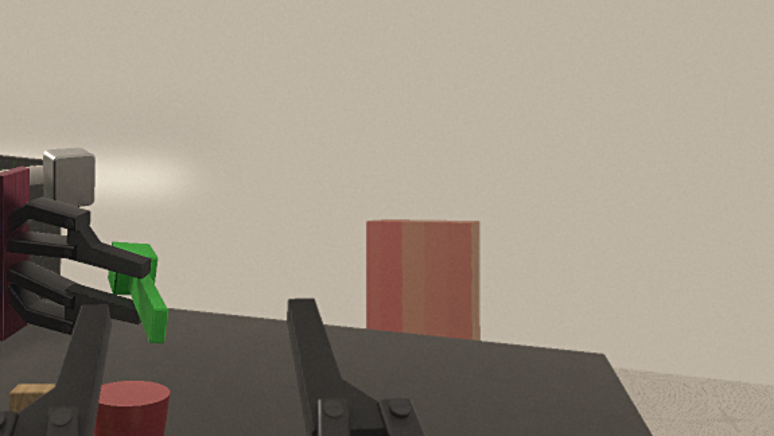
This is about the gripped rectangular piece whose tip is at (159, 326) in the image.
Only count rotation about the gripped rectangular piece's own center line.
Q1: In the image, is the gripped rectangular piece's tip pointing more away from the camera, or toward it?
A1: toward
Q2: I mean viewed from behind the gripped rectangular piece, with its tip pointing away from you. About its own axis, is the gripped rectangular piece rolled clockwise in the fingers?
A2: no
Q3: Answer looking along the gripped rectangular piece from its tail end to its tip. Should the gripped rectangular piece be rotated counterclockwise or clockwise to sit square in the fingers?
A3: clockwise
